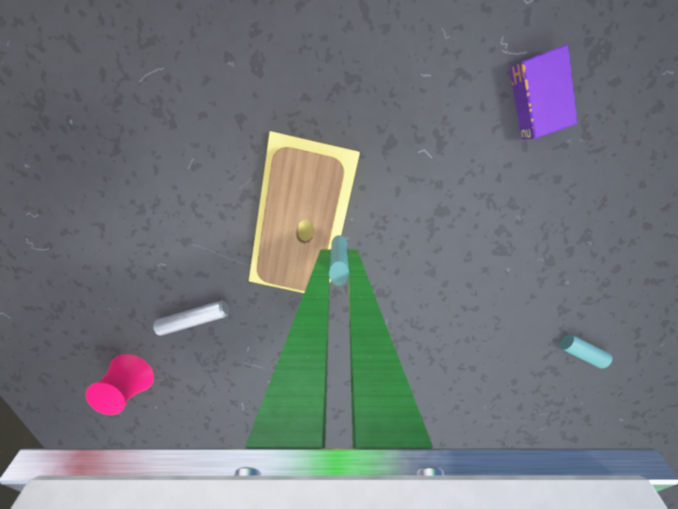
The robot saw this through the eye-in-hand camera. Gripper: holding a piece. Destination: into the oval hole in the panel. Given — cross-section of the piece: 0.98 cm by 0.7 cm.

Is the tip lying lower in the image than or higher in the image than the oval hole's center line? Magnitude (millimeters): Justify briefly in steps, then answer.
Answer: Tip at (338, 245), oval hole at (304, 231)
Gap along the axis ≈ 13.2 mm
Pushed straight in, it lands at (340, 237)
Its miss has a component of 5.6 px down in the image
Scale that way ≈ 2.05 px/mm
Offset = 5.6 / 2.05 = 2.7 mm
So: lower, 2.7 mm
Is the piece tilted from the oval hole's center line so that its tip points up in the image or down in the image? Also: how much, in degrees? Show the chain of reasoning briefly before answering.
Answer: Tip at (338, 245)
20 mm back along its center line: (339, 266)
If it were straight, that would be at (336, 259)
The difference has a component of 6.7 px down in the image
At about 2.53 px/mm, that's 6.7 / 2.53 = 2.6 mm
Its rear end leans asin(2.6 / 20) = 7° that way, so its tip points up in the image
So: up, 7°
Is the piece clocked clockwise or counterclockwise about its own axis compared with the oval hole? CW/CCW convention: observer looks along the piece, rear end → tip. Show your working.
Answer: Across its tip, its midline runs from (330, 245) to (346, 245)
Matched to the oval hole, that would run from (331, 243) to (346, 246)
So it's rolled about 12° counterclockwise
So: counterclockwise
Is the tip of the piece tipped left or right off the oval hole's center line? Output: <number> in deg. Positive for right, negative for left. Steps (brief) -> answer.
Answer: Tip at (338, 245)
20 mm back along its center line: (339, 266)
If it were straight, that would be at (336, 259)
The difference has a component of 2.0 px right
At about 2.67 px/mm, that's 2.0 / 2.67 = 0.7 mm
Its rear end leans asin(0.7 / 20) = 2° that way, so its tip points left
So: -2
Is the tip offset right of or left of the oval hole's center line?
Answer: right
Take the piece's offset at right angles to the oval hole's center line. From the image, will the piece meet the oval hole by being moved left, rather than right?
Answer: Yes
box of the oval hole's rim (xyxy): [296, 220, 313, 243]
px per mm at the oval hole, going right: 2.1
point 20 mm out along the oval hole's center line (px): (297, 243)
